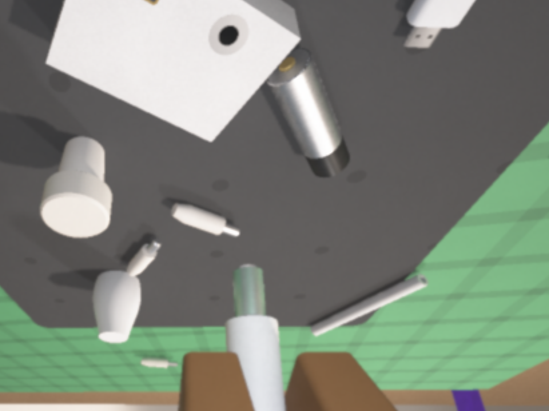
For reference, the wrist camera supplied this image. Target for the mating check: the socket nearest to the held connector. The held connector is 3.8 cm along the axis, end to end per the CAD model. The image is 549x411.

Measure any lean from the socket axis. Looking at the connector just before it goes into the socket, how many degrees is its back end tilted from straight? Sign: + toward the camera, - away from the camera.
-6°
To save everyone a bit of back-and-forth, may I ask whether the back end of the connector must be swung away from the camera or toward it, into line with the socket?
Toward
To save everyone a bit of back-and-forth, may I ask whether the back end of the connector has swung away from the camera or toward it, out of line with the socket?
Away
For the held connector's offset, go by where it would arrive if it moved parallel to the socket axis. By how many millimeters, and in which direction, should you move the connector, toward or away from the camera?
0.7 mm away from the camera
